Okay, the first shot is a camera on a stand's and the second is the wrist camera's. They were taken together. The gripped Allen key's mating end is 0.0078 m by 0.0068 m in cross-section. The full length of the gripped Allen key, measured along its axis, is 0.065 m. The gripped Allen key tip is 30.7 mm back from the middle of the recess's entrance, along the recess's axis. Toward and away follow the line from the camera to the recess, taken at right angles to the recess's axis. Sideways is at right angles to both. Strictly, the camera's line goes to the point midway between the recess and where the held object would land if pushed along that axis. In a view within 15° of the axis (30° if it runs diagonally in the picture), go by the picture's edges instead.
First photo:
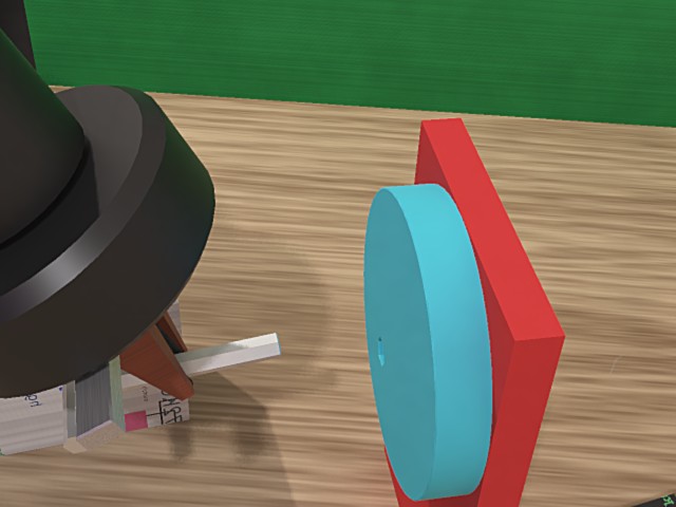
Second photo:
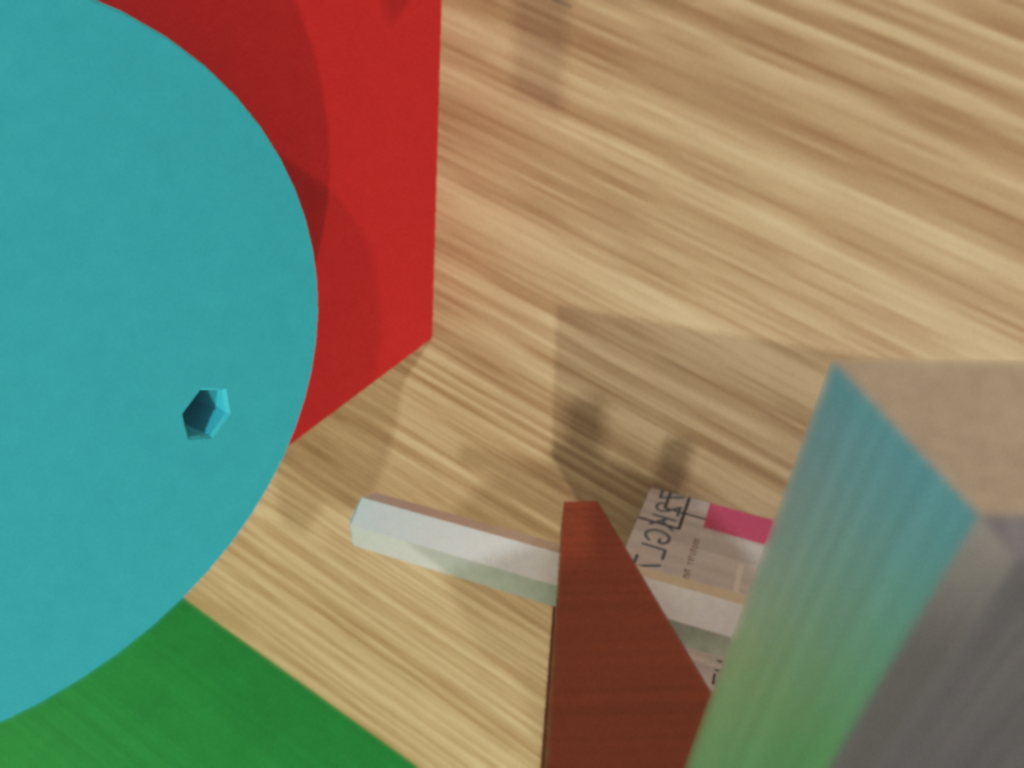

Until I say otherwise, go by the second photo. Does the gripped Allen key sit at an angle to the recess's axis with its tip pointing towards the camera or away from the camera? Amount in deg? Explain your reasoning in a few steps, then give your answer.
If it were straight, the gripped Allen key would be seen about 64° from end-on
It's seen about 65° from end-on
Its tail end leans 65 - 64 = 1° away from the camera, so its tip points towards the camera
Answer: towards, 1°
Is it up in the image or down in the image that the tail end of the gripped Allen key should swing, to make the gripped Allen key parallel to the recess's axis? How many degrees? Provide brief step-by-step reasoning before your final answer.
Tip at [361, 517]
30 mm back along its center line: [569, 578]
If it were straight, that would be at [560, 605]
The difference has a component of 28.8 px up in the image
At about 8.23 px/mm, that's 28.8 / 8.23 = 3.5 mm
Its tail end leans asin(3.5 / 30) = 7° that way, so its tip points down in the image
Answer: down, 7°
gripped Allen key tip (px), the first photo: [279, 344]
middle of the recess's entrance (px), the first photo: [381, 351]
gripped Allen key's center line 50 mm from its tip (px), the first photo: [114, 380]
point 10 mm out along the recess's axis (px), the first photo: [348, 354]
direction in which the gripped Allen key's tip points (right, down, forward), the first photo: [0.97, -0.20, 0.12]
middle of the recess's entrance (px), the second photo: [207, 413]
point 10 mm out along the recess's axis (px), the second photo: [257, 434]
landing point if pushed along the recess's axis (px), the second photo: [198, 445]
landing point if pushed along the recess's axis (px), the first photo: [378, 335]
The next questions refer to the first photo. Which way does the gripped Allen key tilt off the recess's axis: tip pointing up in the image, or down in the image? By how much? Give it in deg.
up, 6°
